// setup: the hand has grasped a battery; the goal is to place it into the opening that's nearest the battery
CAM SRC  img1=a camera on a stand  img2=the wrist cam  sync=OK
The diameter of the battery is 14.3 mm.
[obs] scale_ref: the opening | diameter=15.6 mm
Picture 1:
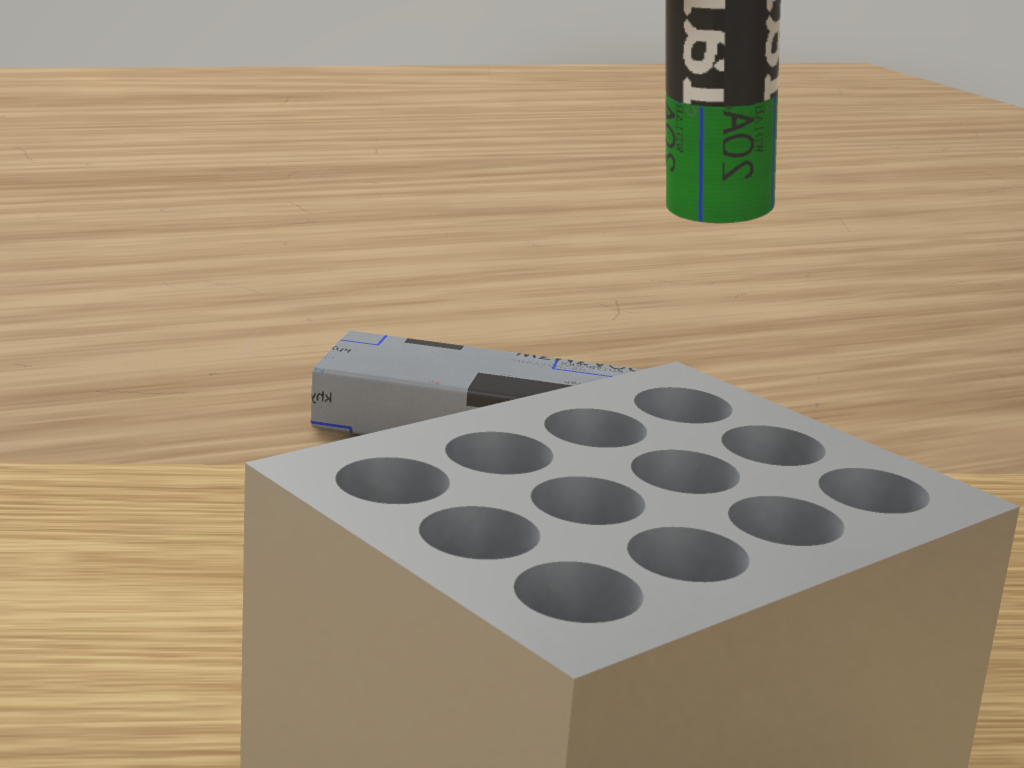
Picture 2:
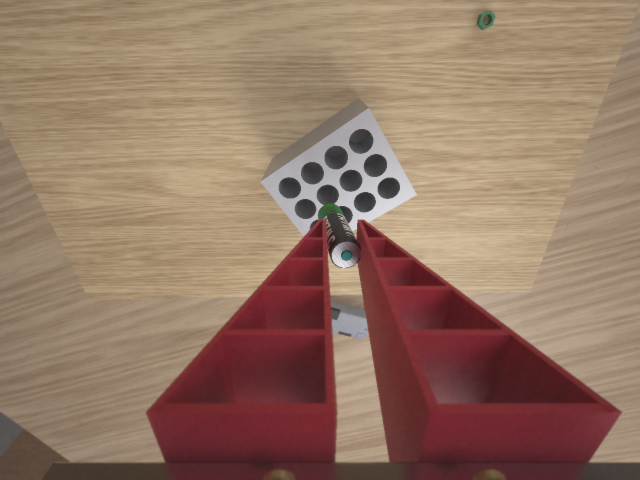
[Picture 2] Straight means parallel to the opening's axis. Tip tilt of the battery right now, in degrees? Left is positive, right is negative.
+7°
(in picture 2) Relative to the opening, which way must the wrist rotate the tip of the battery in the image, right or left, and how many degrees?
Right, 7 degrees
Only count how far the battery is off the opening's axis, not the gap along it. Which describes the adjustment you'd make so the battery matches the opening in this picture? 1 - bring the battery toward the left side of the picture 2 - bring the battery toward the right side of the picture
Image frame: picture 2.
1
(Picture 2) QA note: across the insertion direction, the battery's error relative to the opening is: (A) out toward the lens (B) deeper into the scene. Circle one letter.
A
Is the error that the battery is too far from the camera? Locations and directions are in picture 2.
No
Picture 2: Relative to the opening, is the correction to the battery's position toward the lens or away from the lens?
Away from the lens
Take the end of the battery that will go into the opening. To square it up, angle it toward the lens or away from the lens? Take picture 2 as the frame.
Toward the lens
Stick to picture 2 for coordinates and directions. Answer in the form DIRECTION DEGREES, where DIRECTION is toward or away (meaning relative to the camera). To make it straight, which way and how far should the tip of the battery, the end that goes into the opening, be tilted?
toward 4
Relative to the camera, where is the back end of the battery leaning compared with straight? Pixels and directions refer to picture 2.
Toward the camera
